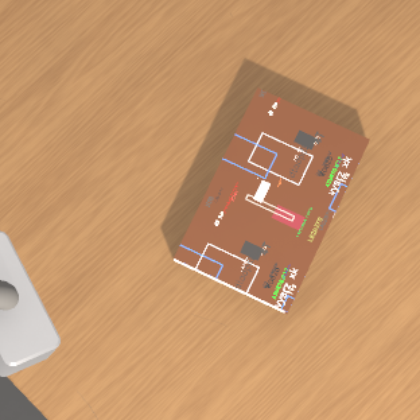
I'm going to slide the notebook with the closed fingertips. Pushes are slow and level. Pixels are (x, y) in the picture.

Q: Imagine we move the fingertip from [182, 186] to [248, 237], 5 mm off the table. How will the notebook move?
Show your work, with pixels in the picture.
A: In the picture, it goes mostly right.
The center of mass is at [272, 200].
The push's line passes below the center of mass.
Pushing right, below the center of mass, turns it counterclockwise.
Answer: It slides, and turns counterclockwise by about 30° (seen from above).
